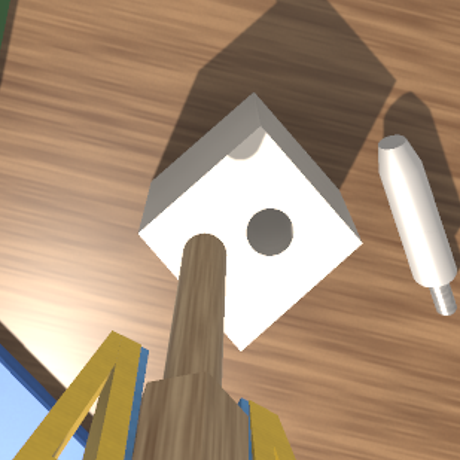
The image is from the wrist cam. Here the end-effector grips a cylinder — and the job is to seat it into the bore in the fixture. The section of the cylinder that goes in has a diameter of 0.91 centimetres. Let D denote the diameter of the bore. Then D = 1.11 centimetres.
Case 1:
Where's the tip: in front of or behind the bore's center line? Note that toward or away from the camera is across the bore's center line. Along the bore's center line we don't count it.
in front
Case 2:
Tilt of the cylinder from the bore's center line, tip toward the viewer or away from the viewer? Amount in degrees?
2° toward
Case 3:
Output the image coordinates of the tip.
(204, 254)
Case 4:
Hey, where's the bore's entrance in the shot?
(270, 232)
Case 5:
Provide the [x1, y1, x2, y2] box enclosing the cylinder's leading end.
[182, 233, 226, 276]
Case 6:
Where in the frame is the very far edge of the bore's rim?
(271, 255)
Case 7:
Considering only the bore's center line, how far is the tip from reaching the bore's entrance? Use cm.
1.5 cm
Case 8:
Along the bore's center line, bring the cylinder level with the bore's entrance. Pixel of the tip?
(206, 217)
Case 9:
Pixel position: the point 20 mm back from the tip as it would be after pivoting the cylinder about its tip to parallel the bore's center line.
(201, 324)
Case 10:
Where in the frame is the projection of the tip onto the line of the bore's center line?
(276, 271)
